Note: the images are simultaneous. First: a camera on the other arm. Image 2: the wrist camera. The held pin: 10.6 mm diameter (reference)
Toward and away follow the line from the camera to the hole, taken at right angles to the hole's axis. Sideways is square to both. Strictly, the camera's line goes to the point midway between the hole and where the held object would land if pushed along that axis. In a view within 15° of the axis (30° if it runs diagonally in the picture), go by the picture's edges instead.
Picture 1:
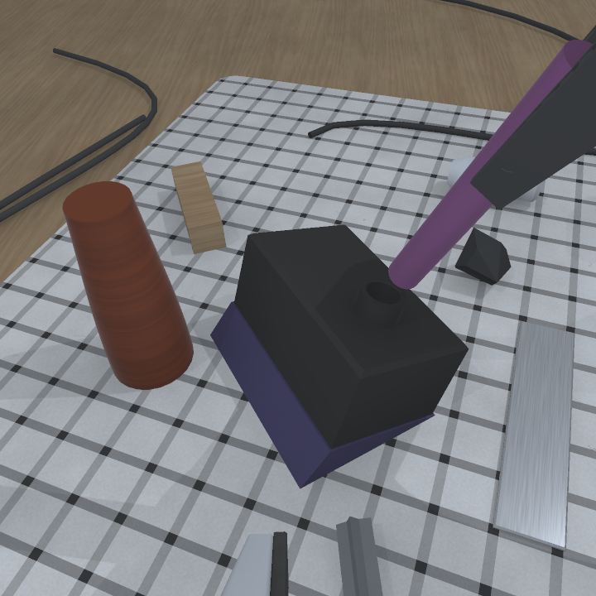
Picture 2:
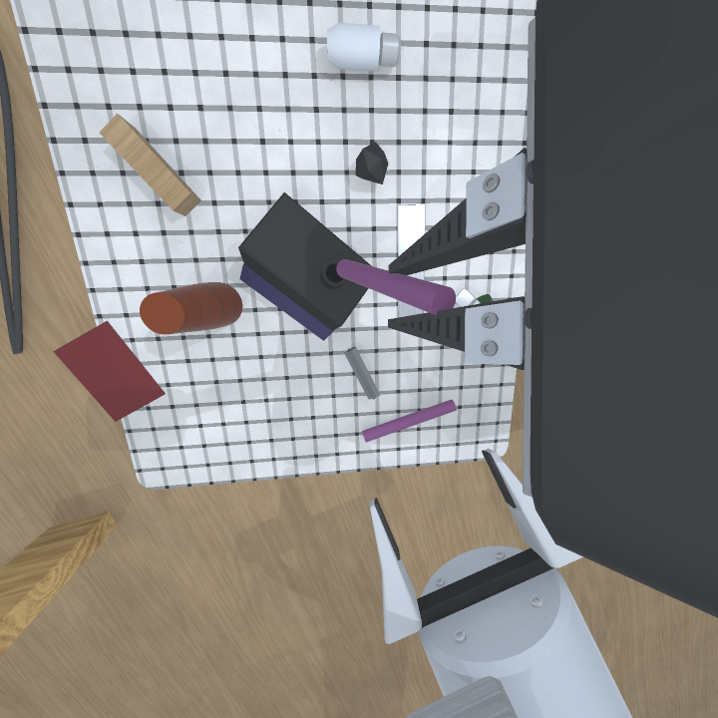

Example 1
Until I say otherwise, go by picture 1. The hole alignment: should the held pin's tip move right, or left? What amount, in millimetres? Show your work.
Tip at [404, 274], hole at [383, 292]
Gap along the axis ≈ 9.1 mm
Pushed straight in, it lands at [394, 296]
Its miss has a component of 11.8 px right
Scale that way ≈ 3.09 px/mm
Offset = 11.8 / 3.09 = 3.8 mm
=> left, 3.8 mm

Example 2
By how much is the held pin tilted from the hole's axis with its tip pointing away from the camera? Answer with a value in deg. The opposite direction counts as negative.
24

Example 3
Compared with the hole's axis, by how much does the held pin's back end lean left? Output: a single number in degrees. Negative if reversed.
-10

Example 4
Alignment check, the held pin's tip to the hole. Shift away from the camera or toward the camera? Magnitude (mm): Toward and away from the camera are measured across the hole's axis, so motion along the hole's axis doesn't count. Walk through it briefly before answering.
Picture 1: tip at [404, 274], hole at [383, 292]
Picture 2: tip at [344, 268], hole at [335, 272]
Let g be the gap along the axis, d the offset away from picture 1's camera, and s the offset to the right in picture 1
s ≈ 3.8 mm
In picture 1 it looks 7.6 mm out along the axis: 0.84 g + 0.54 d - 0.01 s = 7.6
In picture 2 it looks 3.1 mm across the axis (right is positive): -0.61 d + 0.79 s = 3.1
Solving: g = 9.2 mm, d = -0.2 mm
=> away, 0.2 mm
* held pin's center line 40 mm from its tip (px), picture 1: [466, 201]
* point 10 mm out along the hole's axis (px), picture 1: [393, 267]
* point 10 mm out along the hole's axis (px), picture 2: [338, 268]
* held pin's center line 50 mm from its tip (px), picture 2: [390, 284]
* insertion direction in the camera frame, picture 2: [-0.27, 0.00, 0.96]
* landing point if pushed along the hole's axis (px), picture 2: [341, 273]
